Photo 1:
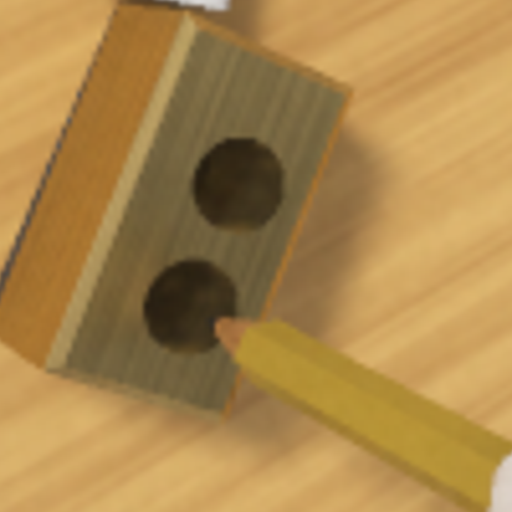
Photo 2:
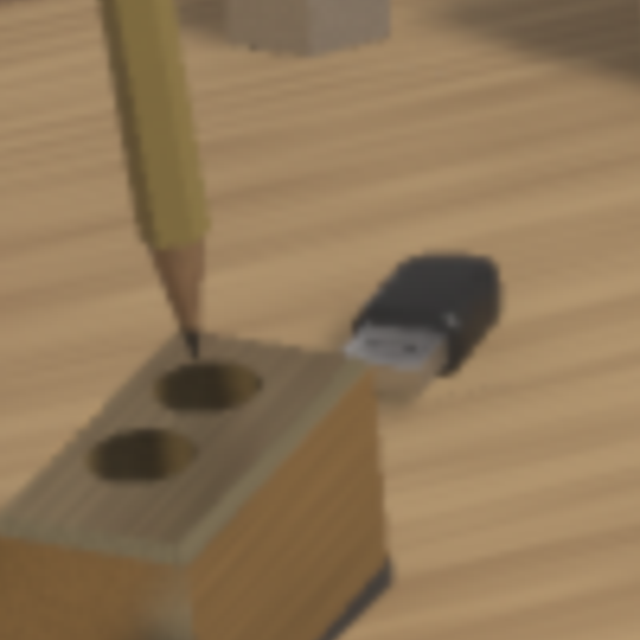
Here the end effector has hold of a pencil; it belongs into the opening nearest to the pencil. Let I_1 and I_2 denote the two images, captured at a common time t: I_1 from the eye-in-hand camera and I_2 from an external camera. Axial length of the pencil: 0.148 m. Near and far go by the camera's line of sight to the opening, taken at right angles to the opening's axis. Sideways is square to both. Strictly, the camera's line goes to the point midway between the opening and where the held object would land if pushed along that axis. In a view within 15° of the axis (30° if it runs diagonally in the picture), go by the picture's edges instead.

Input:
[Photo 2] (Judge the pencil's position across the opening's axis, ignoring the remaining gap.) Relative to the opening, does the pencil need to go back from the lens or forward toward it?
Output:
Forward toward the lens, 1.4 mm.

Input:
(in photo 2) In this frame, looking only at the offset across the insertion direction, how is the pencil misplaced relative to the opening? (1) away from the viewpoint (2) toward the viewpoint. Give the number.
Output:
1

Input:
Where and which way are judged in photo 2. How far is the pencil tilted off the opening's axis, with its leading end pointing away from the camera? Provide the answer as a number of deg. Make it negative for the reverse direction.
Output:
-4

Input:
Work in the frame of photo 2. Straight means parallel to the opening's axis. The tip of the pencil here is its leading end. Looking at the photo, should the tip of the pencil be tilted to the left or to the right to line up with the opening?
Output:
To the left.
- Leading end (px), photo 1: [209, 320]
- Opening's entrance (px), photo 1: [191, 307]
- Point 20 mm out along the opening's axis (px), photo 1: [248, 334]
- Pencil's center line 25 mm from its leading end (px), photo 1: [296, 368]
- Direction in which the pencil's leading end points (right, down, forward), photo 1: [-0.63, -0.22, 0.75]
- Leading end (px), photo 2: [195, 356]
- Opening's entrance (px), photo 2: [206, 387]
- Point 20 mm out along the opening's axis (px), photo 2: [192, 242]
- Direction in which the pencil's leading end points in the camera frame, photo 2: [0.15, 0.91, 0.38]
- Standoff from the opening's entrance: 3.7 mm
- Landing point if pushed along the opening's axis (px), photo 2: [197, 382]
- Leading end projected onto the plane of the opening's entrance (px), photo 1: [199, 315]
